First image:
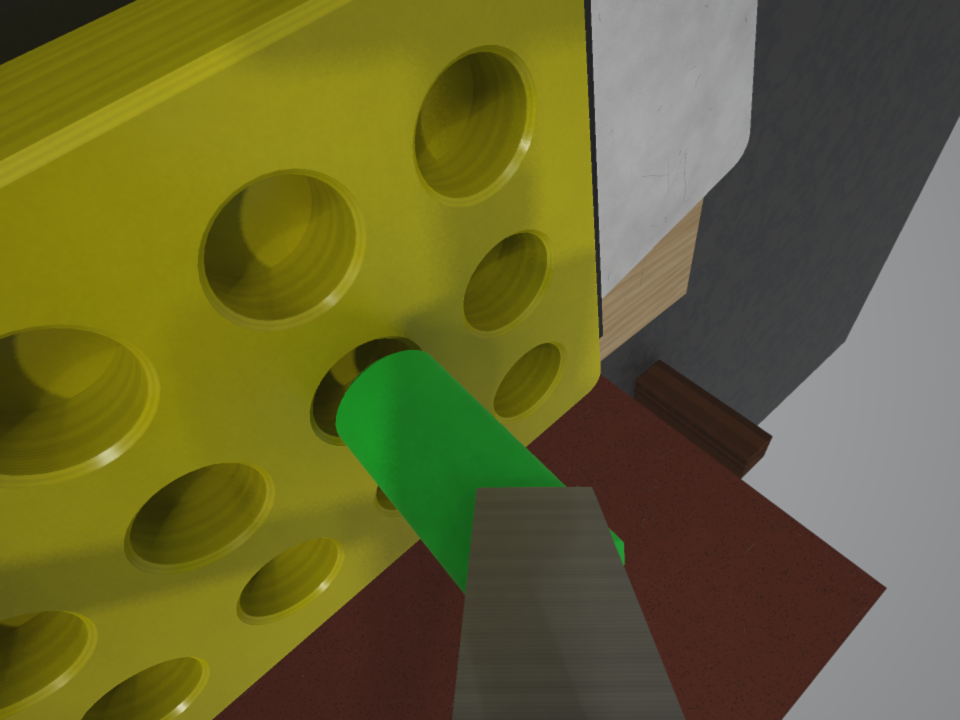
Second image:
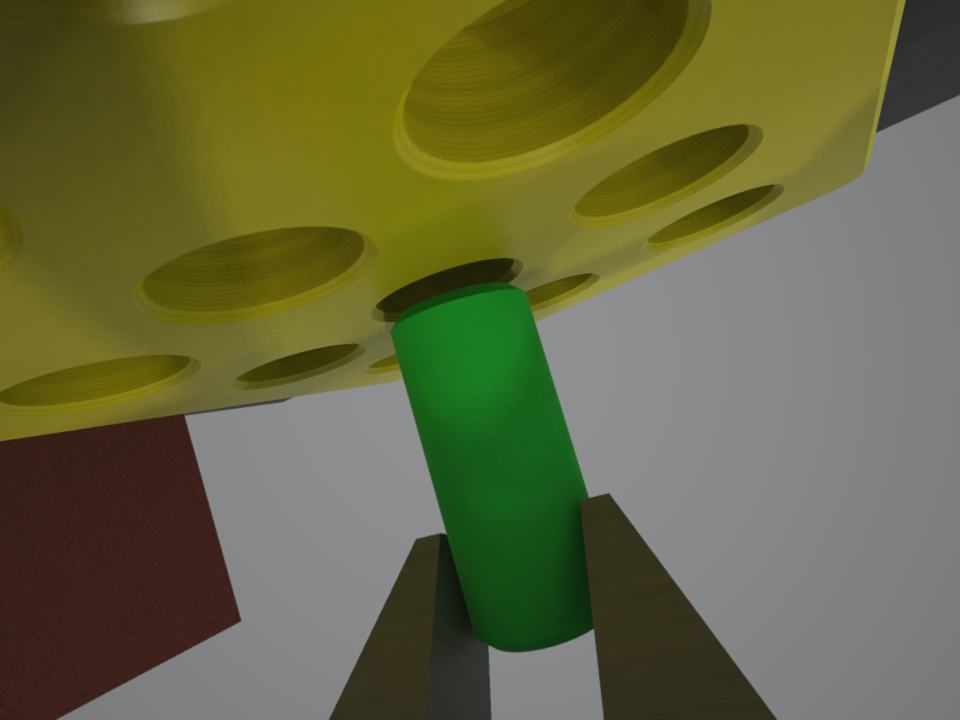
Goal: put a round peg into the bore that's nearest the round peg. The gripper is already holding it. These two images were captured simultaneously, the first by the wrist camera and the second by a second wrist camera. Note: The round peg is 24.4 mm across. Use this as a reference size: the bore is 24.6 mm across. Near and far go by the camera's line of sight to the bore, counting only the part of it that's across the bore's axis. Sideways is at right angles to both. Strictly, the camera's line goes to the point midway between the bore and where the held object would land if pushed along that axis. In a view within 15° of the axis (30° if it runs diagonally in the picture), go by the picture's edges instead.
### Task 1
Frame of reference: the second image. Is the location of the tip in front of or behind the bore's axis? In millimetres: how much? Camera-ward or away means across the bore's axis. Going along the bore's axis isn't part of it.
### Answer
behind, 2 mm

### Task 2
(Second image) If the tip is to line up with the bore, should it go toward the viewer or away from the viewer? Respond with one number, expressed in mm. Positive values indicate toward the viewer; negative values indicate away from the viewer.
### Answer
2

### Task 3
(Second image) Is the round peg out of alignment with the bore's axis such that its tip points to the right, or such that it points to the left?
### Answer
right

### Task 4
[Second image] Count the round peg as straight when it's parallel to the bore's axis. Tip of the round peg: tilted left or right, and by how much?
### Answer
Right by 3°

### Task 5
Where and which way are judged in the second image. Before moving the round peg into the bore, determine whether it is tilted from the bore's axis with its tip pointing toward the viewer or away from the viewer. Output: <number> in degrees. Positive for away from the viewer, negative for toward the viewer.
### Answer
-1

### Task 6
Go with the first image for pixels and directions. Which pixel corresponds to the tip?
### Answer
[384, 393]

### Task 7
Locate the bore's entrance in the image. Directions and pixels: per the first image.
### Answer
[371, 392]

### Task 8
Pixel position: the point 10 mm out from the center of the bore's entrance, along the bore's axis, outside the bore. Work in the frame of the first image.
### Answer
[398, 422]

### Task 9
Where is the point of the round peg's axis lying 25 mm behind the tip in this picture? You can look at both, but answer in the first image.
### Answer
[459, 476]

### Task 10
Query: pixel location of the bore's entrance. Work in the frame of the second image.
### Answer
[448, 292]

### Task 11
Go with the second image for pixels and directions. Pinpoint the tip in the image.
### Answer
[455, 303]

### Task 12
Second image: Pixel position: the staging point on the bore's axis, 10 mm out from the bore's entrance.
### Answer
[466, 347]

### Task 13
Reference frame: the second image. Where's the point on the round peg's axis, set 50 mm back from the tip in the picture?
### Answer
[539, 590]

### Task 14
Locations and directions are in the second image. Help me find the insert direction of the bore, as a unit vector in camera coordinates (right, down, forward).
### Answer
[-0.32, -0.94, 0.12]

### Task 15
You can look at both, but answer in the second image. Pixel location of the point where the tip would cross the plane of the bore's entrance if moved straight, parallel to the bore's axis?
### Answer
[452, 293]

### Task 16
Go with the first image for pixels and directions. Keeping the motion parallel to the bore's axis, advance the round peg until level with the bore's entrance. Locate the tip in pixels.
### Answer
[379, 388]
